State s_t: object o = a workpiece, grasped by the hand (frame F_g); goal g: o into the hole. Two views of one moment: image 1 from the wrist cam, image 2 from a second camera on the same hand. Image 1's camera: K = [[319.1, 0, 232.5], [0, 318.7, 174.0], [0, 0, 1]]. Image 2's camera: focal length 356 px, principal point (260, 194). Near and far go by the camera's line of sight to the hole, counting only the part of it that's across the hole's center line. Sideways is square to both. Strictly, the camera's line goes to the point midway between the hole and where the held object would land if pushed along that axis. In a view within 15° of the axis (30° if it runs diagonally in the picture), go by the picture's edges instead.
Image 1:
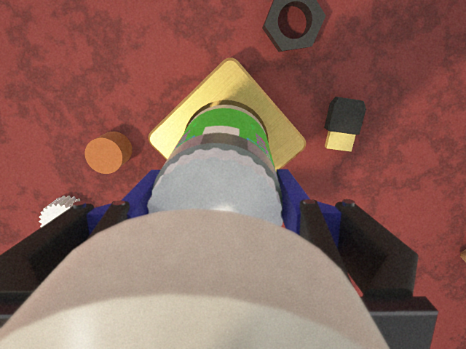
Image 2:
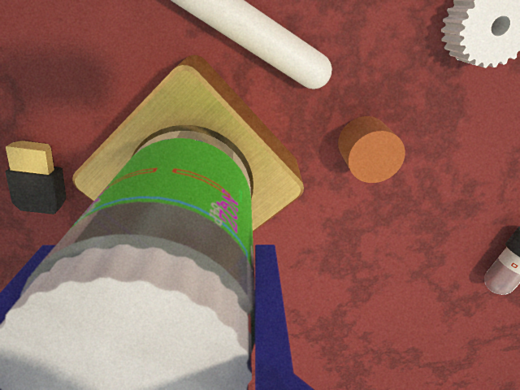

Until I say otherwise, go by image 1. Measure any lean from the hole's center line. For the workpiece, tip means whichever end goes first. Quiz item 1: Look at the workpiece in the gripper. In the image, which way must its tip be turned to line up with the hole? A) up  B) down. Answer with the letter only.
B
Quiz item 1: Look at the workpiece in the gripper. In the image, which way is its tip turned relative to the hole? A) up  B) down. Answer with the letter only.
A
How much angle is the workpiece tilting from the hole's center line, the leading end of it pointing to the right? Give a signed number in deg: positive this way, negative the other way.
1
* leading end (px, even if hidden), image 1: (225, 146)
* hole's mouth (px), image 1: (225, 143)
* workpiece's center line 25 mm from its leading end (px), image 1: (223, 157)
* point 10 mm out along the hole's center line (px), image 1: (225, 146)
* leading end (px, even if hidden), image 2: (189, 189)
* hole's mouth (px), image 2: (191, 185)
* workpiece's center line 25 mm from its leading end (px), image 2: (181, 212)
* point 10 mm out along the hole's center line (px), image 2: (188, 194)
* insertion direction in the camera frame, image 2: [-0.02, -0.48, 0.87]
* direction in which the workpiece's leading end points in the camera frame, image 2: [-0.04, -0.43, 0.90]
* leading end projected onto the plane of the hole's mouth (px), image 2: (191, 184)
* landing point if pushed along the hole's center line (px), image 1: (225, 144)
